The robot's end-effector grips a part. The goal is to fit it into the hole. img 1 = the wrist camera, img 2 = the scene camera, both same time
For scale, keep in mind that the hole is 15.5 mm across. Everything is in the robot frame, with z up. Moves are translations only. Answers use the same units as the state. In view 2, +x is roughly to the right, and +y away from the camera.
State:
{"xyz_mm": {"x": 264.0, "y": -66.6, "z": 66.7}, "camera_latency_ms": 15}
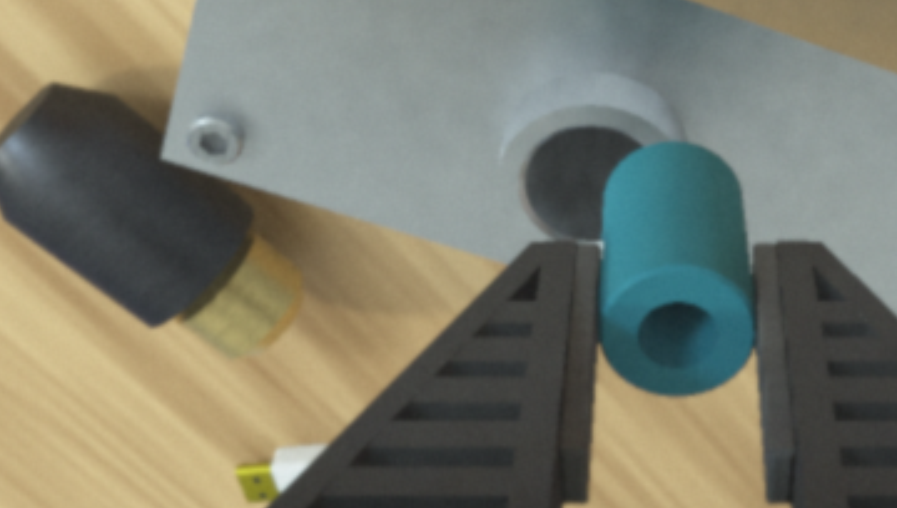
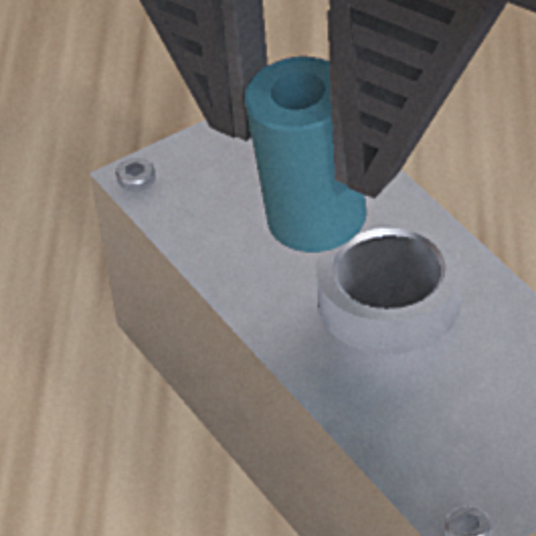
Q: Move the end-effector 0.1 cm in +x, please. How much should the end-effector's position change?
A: {"x": 1.0, "y": 0.0, "z": 0.0}
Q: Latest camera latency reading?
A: 15 ms
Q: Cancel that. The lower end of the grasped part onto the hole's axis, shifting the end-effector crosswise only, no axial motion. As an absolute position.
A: {"x": 274.2, "y": -67.0, "z": 66.7}
